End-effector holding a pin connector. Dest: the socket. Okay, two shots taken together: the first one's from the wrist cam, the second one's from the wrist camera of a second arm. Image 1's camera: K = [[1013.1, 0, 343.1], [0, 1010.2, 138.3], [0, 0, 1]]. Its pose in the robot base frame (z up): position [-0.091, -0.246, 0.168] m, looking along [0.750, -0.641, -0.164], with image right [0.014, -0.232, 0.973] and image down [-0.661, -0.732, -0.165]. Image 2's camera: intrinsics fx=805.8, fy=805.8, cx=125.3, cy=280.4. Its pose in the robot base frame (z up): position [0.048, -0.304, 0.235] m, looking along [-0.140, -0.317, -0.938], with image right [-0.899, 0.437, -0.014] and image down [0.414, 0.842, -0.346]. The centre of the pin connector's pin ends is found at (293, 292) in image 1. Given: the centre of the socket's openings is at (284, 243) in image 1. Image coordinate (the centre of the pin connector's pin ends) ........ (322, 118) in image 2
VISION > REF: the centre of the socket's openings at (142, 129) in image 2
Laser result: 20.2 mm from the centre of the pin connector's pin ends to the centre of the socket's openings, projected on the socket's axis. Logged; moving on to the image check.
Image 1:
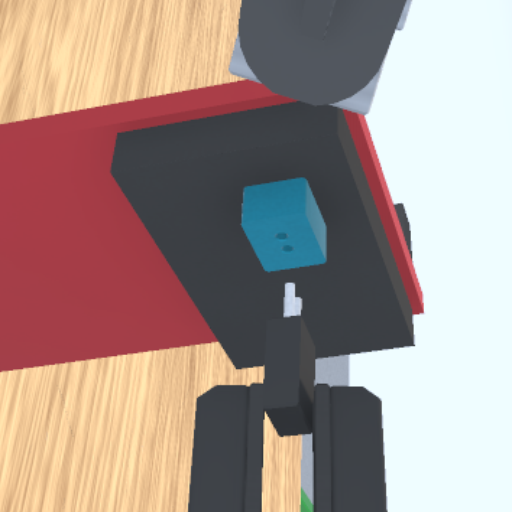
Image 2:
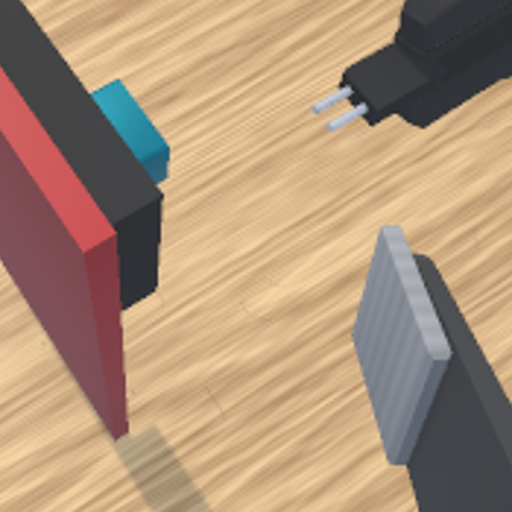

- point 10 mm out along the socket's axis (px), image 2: (197, 98)
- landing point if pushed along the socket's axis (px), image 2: (204, 188)
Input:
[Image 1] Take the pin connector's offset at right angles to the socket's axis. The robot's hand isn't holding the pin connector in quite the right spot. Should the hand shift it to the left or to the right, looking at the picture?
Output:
It should shift it to the left.
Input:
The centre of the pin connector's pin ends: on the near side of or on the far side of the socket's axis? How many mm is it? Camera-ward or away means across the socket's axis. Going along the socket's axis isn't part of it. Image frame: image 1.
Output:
17 mm to the near side
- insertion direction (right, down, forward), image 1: [-0.01, -0.74, 0.67]
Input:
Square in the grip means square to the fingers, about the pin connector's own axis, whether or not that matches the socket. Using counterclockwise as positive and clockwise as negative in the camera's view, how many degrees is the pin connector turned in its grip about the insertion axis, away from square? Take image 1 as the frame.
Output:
+15.5°
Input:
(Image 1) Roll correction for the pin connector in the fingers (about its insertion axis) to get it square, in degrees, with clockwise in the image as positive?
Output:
15.5°
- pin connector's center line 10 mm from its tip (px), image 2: (378, 86)
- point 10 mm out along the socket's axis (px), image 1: (282, 296)
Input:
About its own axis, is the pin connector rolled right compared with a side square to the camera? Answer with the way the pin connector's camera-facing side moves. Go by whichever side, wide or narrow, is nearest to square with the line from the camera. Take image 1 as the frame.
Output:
no
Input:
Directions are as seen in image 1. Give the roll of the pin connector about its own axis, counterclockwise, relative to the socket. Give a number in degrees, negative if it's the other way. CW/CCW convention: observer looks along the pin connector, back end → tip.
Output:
-1.5
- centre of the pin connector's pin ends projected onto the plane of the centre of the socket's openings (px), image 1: (296, 177)
